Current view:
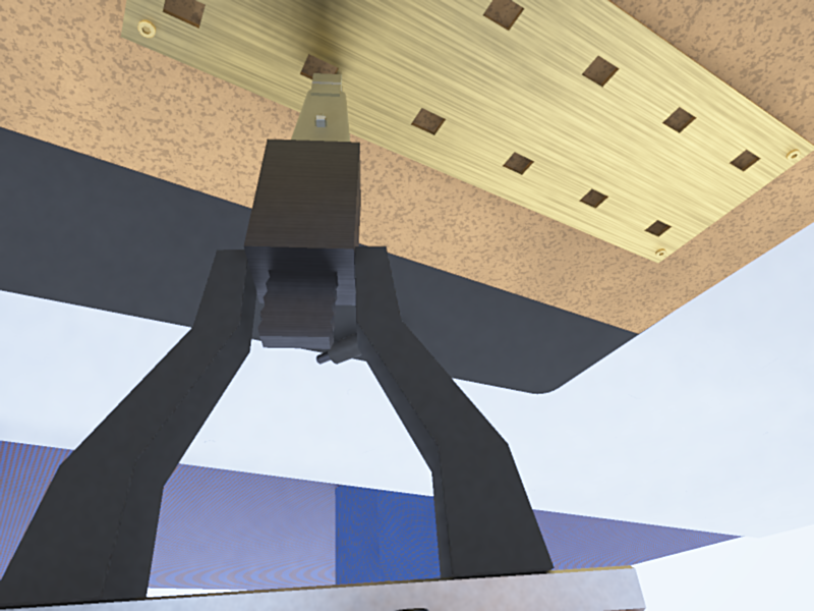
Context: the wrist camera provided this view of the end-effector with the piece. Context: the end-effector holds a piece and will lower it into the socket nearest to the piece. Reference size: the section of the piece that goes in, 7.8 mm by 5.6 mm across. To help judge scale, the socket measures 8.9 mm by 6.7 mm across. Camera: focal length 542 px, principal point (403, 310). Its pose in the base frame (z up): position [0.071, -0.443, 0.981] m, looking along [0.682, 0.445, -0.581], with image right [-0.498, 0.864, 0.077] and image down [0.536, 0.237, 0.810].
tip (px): (328, 82)
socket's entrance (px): (319, 71)
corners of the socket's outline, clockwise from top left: (308, 53), (338, 68), (329, 87), (299, 74)
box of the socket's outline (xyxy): [299, 53, 338, 87]
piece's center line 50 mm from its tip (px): (312, 206)
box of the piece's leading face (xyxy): [313, 72, 342, 92]
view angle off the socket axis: 30.6°
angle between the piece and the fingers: 3.4°
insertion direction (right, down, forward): [-0.08, -0.81, 0.58]
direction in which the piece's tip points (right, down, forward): [-0.01, -0.81, 0.58]

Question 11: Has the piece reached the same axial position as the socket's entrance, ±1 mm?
yes
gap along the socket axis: 0.4 mm
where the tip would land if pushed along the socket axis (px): (328, 81)
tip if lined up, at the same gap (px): (319, 72)
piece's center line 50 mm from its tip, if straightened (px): (327, 205)

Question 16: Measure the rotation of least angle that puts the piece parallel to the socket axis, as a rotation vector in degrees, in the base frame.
[-3, -2, 0]

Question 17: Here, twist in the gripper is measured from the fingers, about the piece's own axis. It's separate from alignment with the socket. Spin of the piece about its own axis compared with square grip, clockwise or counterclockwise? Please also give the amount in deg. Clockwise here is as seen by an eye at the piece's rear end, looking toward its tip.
clockwise, 0.9°

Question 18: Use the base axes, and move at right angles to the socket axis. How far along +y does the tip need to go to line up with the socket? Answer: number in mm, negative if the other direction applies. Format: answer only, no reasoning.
-3.5

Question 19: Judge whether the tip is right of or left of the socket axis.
right

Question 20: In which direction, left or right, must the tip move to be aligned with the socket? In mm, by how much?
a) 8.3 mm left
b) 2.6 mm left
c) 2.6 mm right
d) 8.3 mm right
b

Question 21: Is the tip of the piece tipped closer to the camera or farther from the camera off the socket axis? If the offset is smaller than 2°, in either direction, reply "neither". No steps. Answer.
neither

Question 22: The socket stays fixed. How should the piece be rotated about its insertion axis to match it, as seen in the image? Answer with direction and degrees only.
clockwise 27.1 degrees

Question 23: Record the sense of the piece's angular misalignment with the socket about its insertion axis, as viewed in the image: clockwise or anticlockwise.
anticlockwise

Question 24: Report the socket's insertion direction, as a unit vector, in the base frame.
[0.00, 0.00, -1.00]

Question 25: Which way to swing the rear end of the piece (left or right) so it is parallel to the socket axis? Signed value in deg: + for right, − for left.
3.9

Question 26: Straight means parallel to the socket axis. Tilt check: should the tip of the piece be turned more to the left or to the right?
left

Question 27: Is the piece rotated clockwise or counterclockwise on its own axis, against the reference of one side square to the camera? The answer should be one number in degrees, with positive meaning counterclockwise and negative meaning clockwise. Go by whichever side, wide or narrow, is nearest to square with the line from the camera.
10.0

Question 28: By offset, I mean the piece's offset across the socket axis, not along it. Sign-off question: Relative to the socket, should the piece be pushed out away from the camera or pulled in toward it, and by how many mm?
In toward the camera, 3.0 mm

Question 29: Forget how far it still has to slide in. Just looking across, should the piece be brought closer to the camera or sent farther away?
closer

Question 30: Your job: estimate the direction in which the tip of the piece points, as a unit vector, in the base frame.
[-0.04, 0.06, -1.00]
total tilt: 3.9°
